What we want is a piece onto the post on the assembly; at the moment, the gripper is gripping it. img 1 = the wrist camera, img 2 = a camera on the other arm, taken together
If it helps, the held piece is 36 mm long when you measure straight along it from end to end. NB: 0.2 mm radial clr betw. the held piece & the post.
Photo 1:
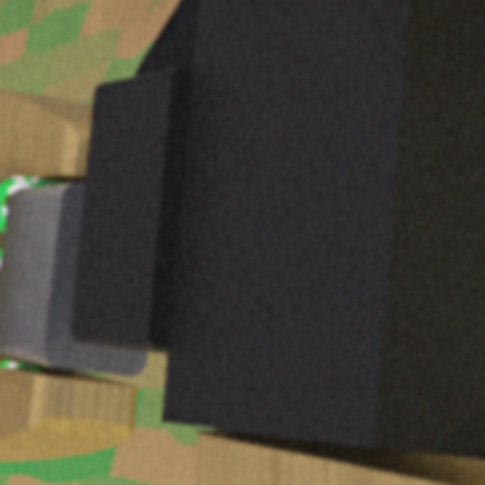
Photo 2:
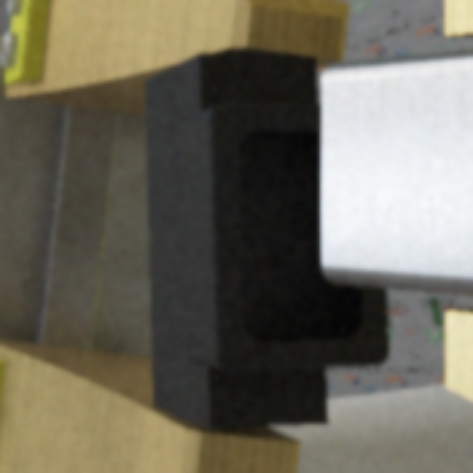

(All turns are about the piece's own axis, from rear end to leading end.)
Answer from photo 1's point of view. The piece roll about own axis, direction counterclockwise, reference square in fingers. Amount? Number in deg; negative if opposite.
-8
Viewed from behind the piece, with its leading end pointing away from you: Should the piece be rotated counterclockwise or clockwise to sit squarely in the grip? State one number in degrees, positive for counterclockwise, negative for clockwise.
+8
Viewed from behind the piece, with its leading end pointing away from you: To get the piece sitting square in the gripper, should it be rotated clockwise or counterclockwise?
counterclockwise
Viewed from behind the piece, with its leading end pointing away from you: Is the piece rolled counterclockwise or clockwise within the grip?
clockwise
